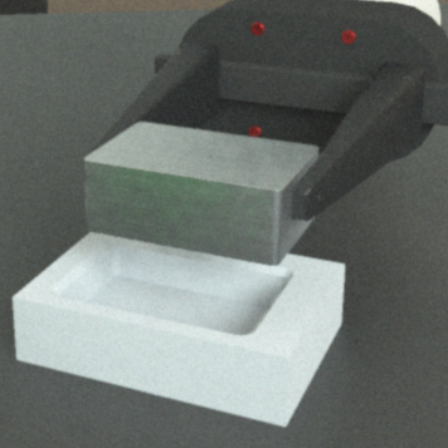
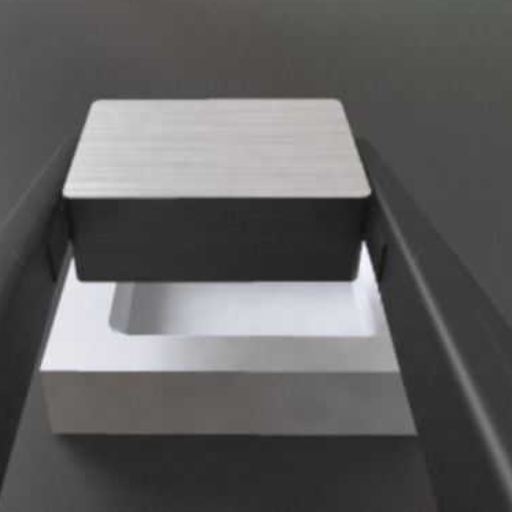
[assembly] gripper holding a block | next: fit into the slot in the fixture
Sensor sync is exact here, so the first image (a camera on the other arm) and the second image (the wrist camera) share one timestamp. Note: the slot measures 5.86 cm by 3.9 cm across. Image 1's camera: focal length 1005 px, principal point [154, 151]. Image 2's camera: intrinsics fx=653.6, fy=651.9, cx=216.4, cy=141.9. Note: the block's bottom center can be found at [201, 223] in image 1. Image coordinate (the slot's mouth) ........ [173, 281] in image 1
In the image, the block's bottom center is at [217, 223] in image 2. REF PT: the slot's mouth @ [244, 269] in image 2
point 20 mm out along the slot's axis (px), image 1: [173, 220]
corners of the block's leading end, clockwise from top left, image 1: [83, 231], [139, 186], [316, 215], [277, 267]
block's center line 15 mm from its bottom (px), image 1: [202, 175]
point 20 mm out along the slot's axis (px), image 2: [246, 204]
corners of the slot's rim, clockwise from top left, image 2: [135, 220], [349, 221], [379, 329], [115, 328]
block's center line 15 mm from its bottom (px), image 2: [216, 169]
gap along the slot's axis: 18.2 mm
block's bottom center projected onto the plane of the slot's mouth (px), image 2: [217, 282]
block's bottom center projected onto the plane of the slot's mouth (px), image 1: [201, 278]
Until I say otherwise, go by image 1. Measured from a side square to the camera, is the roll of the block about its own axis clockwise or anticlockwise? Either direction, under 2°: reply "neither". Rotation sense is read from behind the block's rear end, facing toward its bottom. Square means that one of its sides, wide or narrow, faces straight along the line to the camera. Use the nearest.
clockwise
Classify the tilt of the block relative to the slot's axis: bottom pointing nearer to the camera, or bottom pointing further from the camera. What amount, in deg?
1° nearer
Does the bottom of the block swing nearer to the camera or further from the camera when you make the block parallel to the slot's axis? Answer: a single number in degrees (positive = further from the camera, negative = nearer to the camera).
+1
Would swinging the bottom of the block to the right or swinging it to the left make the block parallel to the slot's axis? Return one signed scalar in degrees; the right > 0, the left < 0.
+1
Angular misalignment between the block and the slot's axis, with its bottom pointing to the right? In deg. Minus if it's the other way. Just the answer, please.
-1
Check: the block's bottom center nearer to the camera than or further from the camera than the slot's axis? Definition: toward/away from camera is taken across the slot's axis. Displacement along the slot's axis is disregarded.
further
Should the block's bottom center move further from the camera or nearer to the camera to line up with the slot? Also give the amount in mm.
1.8 mm nearer
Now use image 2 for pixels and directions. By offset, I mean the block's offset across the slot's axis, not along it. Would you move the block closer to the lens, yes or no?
No
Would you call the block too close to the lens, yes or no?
Yes
